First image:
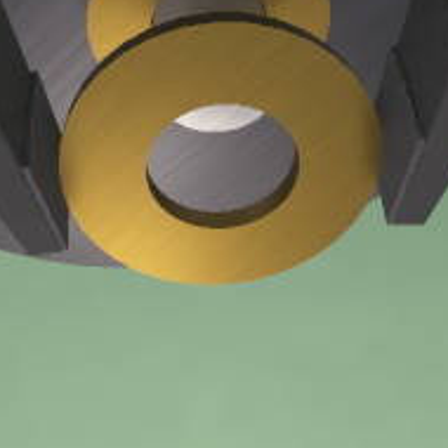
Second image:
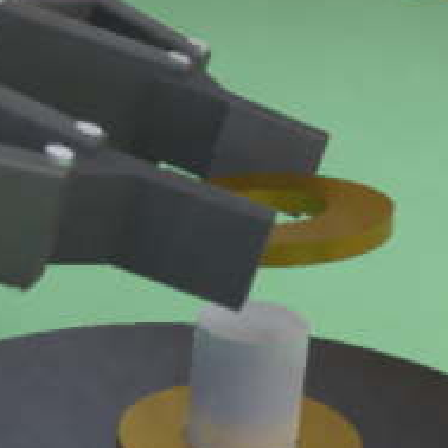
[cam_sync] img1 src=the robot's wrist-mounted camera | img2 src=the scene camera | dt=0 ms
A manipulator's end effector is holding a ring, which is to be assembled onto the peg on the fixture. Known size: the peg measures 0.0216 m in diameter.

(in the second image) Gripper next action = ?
Tilt the ring's back end 6° right and 2° towards the camera, pivoting on its leading end. Move the ring 1.1 mm left and 1.0 mm away from the camera. Then push it straight on.
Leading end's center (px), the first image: [220, 154]
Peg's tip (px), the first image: [217, 82]
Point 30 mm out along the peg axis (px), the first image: [231, 195]
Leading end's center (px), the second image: [269, 228]
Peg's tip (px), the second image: [253, 321]
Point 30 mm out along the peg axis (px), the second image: [269, 170]
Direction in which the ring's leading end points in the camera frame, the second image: [-0.01, 0.99, 0.15]
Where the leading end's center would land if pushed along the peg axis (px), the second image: [258, 323]
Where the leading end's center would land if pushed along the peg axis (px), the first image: [212, 89]
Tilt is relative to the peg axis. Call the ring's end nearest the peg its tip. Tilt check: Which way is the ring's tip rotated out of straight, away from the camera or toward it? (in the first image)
The tip is rotated 6° away from the camera.
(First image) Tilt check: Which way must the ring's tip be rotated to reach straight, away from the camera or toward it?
The tip must be rotated 6° toward the camera.
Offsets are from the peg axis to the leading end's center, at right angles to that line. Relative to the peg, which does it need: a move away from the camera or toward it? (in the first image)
toward
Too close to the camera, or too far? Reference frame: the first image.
Too far.
